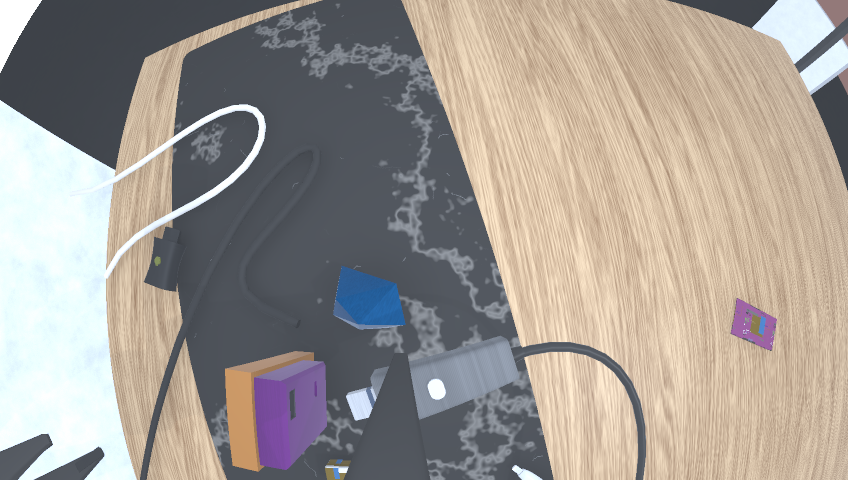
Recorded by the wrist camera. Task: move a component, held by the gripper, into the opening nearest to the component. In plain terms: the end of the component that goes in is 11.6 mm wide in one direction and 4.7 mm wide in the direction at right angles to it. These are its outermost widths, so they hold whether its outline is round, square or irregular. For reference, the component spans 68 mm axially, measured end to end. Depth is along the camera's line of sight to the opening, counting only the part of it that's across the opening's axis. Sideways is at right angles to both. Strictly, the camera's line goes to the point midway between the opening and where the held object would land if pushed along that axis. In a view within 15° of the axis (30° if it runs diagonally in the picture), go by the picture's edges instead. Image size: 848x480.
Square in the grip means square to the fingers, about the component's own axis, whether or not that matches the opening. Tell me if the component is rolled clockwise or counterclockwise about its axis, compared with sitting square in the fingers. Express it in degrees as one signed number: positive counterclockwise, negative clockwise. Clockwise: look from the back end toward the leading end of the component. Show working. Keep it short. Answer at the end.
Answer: Across its leading end, its midline runs from [346, 394] to [355, 418]
Square in the fingers, that would run from [346, 398] to [356, 414]
So it's rolled about 30° clockwise
Answer: -30
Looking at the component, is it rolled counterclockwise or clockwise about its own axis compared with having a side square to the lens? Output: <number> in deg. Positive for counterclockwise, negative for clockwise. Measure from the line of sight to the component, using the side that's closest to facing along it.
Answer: 15
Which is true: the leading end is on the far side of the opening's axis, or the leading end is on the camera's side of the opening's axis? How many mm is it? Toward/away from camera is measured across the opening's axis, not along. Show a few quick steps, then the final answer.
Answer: Leading end at [351, 406], opening at [292, 404]
Gap along the axis ≈ 27.4 mm
Pushed straight in, it lands at [289, 400]
Its miss has a component of 3.2 px towards the camera
Scale that way ≈ 0.82 px/mm
Offset = 3.2 / 0.82 = 3.9 mm
Answer: 3.9 mm to the camera's side
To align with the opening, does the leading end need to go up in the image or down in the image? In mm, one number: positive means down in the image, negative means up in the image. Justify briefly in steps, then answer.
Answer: Leading end at [351, 406], opening at [292, 404]
Gap along the axis ≈ 27.4 mm
Pushed straight in, it lands at [289, 400]
Its miss has a component of 3.4 px up in the image
Scale that way ≈ 2.22 px/mm
Offset = 3.4 / 2.22 = 1.5 mm
Answer: 1.5
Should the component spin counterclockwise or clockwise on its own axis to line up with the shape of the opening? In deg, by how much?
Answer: 4° clockwise
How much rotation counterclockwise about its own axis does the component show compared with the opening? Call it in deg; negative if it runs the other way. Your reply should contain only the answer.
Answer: 4
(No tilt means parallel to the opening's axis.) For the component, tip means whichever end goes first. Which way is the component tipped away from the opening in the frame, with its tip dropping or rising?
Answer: dropping
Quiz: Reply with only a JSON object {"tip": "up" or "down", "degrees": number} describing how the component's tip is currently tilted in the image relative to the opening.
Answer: {"tip": "down", "degrees": 17}
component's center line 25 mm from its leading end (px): [408, 391]
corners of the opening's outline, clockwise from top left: [289, 392], [294, 389], [295, 416], [291, 419]
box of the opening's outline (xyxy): [289, 389, 295, 419]
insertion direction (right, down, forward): [-1.00, 0.00, 0.00]
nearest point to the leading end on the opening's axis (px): [353, 410]
